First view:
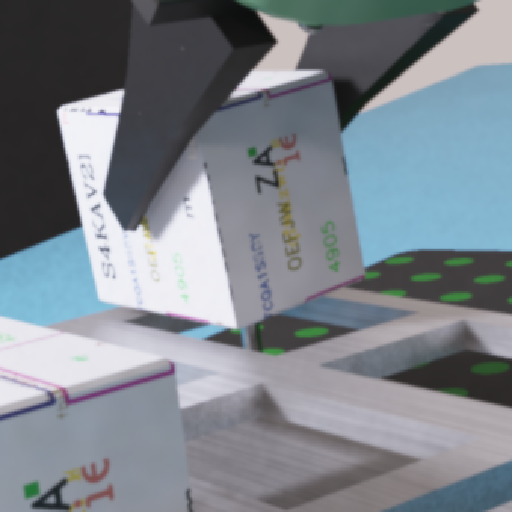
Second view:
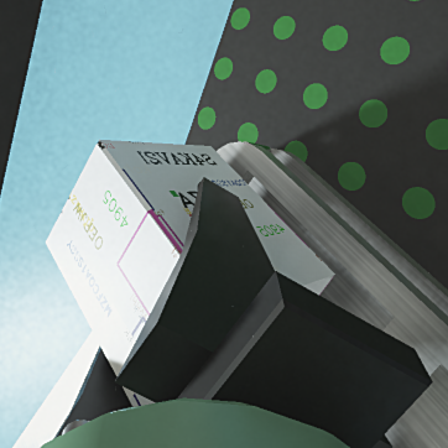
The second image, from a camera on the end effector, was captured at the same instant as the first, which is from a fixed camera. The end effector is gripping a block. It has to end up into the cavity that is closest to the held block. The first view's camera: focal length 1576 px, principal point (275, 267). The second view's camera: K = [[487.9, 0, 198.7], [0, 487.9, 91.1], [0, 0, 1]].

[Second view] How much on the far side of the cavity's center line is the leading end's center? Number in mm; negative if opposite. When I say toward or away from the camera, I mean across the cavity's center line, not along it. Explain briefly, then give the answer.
The second view: leading end at (237, 247), cavity at (273, 283)
The first view: leading end at (229, 291), cavity at (266, 317)
Let g be the gap along the axis, d the offset away from the second view's camera, and s the offset downward in the second view
s ≈ -12.2 mm
In the second view it looks 8.6 mm out along the axis: 0.51 g + 0.86 d + 0.06 s = 8.6
In the first view it looks 7.0 mm out along the axis: 0.97 g + 0.01 d - 0.23 s = 7.0
Solving: g = 4.2 mm, d = 8.3 mm
Final answer: 8.3

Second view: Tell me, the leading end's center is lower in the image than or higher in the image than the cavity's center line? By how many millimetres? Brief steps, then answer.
Leading end at (237, 247), cavity at (273, 283)
Gap along the axis ≈ 4.3 mm
Pushed straight in, it lands at (244, 246)
Its miss has a component of 40.6 px up in the image
Scale that way ≈ 3.33 px/mm
Offset = 40.6 / 3.33 = 12.2 mm
Final answer: 12.2 mm higher

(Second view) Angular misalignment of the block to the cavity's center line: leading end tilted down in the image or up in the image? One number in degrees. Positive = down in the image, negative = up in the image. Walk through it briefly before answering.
Leading end at (237, 247)
30 mm back along its center line: (171, 260)
If it were straight, that would be at (176, 253)
The difference has a component of 5.9 px down in the image
At about 3.81 px/mm, that's 5.9 / 3.81 = 1.5 mm
Its back end leans asin(1.5 / 30) = 3° that way, so its leading end points up in the image
Final answer: -3

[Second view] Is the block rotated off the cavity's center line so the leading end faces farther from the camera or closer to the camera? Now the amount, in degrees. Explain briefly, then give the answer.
If it were straight, the block would be seen about 34° from end-on
It's seen about 38° from end-on
Its back end leans 38 - 34 = 4° farther from the camera, so its leading end points closer to the camera
Final answer: 4° closer

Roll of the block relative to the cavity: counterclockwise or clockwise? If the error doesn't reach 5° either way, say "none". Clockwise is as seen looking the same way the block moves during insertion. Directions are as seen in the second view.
none
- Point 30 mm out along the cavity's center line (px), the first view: (251, 189)
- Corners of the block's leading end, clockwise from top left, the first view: (105, 302), (221, 259), (361, 280), (237, 329)
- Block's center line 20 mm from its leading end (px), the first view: (213, 211)
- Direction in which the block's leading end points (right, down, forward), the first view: [0.18, 0.95, 0.25]
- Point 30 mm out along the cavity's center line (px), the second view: (216, 295)
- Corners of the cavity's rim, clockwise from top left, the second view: (247, 169), (394, 316), (304, 420), (184, 259)
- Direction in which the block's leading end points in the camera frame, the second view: [0.66, 0.12, 0.74]
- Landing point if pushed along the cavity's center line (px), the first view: (231, 309)

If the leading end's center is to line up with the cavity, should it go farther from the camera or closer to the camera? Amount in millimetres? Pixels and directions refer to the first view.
12.5 mm closer

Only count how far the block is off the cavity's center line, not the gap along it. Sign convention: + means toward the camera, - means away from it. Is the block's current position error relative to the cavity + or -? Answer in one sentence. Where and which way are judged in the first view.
The error is -.
